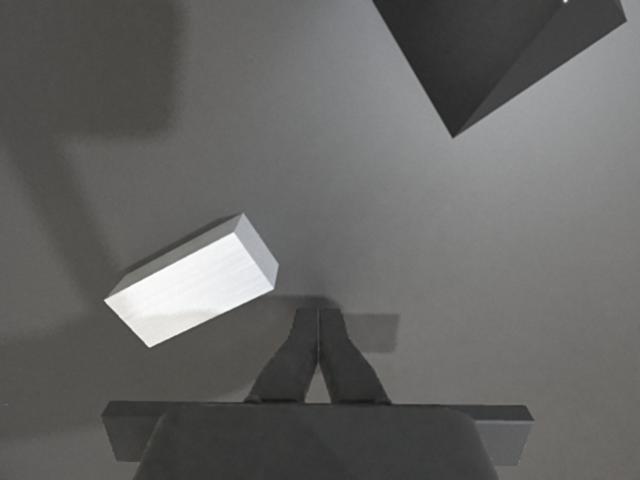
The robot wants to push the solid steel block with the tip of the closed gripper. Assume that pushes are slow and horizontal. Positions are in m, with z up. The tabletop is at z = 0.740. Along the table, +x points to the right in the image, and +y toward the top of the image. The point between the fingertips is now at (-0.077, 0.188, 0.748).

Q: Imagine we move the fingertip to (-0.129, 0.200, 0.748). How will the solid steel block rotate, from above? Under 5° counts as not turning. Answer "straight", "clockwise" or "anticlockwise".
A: clockwise
